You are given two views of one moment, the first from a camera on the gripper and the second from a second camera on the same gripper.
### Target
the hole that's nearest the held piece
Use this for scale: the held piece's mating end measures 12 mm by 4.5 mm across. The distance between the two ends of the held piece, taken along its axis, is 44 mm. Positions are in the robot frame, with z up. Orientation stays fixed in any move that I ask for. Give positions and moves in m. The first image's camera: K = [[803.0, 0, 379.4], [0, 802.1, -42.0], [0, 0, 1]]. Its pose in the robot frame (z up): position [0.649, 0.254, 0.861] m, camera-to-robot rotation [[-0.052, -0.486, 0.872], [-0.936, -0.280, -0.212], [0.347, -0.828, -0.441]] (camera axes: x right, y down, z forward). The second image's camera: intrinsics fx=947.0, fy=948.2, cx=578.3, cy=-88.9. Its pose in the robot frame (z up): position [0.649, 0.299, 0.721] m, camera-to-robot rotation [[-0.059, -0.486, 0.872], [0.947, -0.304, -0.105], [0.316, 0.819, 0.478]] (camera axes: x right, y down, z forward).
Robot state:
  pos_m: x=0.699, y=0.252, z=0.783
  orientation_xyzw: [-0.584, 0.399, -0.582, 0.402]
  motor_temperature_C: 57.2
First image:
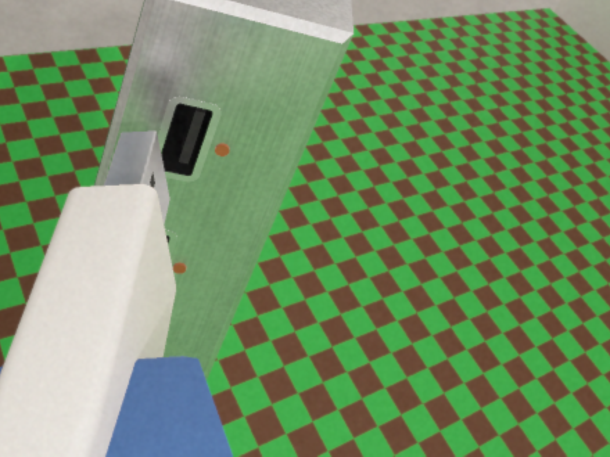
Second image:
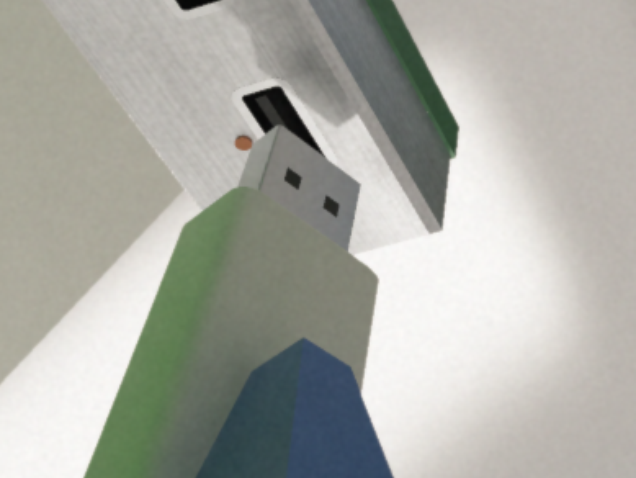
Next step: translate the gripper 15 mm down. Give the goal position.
x=0.699, y=0.252, z=0.768
